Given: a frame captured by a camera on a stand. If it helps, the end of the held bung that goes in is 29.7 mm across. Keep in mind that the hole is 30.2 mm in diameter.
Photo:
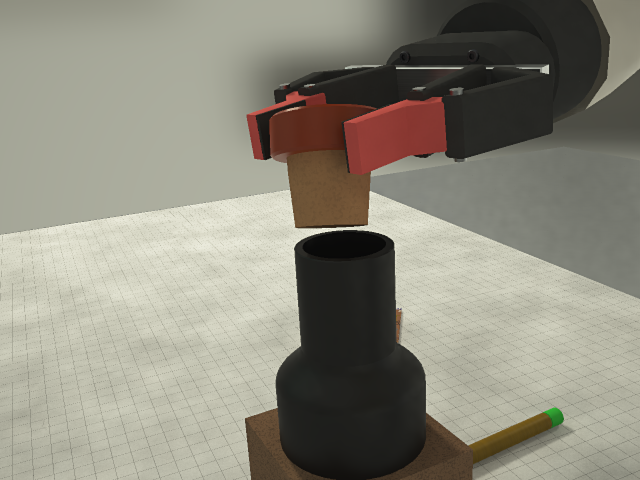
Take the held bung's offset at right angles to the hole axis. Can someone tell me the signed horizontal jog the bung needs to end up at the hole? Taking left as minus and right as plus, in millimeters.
+4 mm
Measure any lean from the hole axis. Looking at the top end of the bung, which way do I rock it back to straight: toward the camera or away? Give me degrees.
Toward the camera, 19.1°
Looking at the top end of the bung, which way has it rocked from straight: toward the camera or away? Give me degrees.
Away from the camera, 19.1°
